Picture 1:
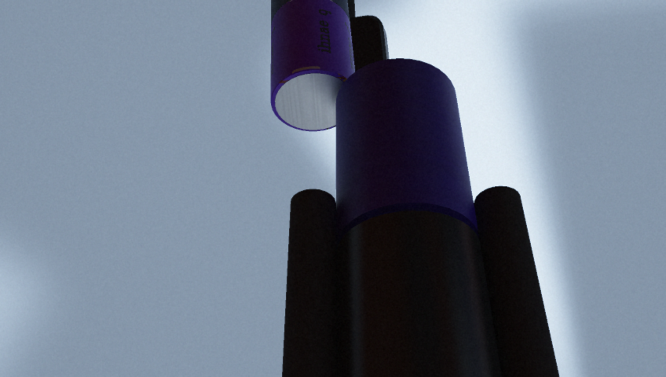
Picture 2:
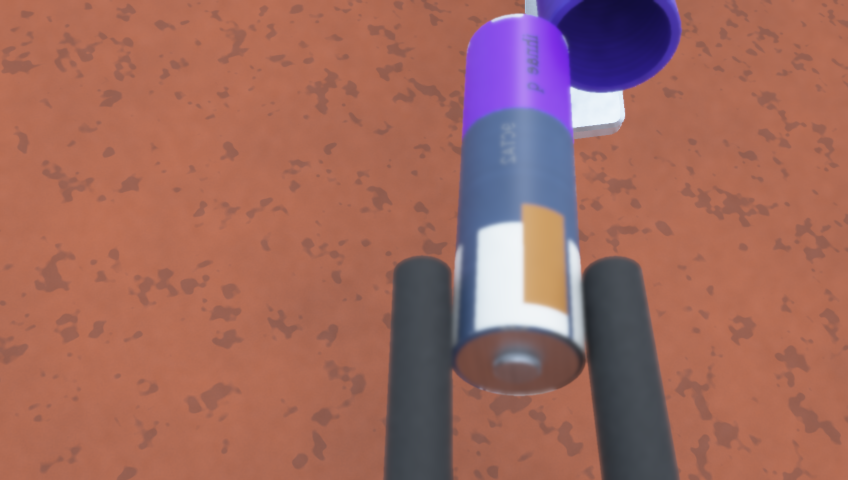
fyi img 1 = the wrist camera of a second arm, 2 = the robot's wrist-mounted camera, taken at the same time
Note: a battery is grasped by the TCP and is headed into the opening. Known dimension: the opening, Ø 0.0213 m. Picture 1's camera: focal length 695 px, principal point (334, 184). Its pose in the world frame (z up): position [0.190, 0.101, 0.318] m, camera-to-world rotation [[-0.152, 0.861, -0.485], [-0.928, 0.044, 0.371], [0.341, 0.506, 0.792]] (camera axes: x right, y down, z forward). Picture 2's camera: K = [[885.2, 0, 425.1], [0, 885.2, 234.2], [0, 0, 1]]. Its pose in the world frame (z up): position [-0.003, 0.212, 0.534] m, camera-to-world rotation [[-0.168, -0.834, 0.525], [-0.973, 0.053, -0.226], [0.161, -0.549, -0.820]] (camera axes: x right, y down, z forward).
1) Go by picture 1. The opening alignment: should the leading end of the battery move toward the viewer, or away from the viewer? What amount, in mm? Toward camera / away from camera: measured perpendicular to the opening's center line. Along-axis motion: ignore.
toward, 0.2 mm

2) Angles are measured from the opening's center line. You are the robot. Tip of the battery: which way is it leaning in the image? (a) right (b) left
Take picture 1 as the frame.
a

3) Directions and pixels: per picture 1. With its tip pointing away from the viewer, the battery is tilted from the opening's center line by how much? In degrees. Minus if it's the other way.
1
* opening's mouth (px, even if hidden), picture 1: (395, 103)
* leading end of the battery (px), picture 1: (314, 102)
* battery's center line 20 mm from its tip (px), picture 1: (311, 40)
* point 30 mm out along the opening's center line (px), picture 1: (388, 13)
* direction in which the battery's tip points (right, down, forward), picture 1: [0.05, 0.78, -0.62]
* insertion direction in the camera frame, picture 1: [0.00, 0.78, -0.63]
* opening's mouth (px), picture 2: (610, 41)
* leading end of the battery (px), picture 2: (517, 54)
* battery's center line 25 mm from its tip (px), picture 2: (517, 152)
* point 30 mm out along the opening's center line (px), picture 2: (633, 159)
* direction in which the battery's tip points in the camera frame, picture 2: [0.07, -0.77, 0.63]
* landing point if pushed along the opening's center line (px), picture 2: (517, 50)
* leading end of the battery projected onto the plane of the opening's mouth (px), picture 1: (314, 106)
